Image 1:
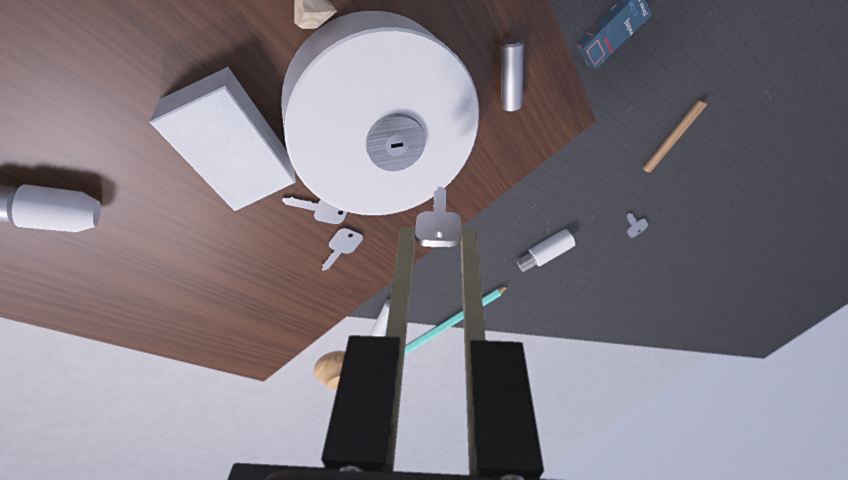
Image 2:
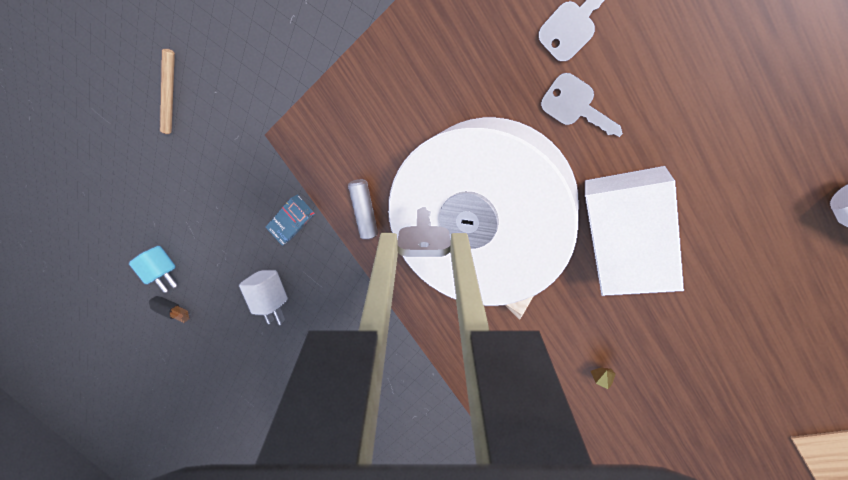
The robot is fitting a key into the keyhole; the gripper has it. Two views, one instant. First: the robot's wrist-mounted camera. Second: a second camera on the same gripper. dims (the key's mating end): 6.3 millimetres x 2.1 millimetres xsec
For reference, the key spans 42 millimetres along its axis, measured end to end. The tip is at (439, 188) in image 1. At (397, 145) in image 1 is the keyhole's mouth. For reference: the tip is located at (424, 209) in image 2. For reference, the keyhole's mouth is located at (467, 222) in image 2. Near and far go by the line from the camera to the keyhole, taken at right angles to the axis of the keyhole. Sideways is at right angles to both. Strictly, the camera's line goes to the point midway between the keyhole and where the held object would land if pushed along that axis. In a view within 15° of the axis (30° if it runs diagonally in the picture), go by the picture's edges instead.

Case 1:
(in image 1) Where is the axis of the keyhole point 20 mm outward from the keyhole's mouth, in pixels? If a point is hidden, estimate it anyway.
(407, 165)

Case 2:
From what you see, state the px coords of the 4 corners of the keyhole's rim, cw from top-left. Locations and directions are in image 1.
(390, 144), (403, 142), (403, 146), (391, 148)

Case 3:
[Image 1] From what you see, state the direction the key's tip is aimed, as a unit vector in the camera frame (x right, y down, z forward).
[0.05, -0.67, 0.74]

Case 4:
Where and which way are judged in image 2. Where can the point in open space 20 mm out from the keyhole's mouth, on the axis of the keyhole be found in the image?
(456, 238)

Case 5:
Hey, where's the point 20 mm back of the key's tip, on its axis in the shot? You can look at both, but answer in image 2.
(424, 227)

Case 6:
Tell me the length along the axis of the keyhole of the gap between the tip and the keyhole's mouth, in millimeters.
24

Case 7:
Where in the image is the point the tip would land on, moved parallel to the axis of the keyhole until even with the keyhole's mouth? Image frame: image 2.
(440, 193)

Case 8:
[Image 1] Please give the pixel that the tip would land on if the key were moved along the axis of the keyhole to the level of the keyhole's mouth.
(425, 164)

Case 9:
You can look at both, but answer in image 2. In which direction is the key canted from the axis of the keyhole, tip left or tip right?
left

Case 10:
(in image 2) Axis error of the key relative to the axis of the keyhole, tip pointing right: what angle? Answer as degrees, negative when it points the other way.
-21

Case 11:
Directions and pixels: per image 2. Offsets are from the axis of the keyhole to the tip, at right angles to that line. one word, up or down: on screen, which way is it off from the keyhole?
up

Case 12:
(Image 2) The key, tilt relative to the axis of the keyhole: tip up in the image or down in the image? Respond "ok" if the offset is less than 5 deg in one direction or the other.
ok

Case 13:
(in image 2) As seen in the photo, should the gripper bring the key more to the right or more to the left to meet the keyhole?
It should bring it more to the right.

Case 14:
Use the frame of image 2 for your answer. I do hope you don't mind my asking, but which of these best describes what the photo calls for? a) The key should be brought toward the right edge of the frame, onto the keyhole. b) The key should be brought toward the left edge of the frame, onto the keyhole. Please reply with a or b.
a

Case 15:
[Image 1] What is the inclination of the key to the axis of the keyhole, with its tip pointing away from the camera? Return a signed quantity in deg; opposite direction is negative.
10

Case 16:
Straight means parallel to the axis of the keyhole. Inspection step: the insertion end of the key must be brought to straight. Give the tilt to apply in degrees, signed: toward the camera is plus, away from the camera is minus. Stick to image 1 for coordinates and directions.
10°

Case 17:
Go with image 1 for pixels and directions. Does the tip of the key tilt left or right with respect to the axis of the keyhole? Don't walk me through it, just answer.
right

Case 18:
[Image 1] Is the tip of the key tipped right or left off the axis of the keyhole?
right
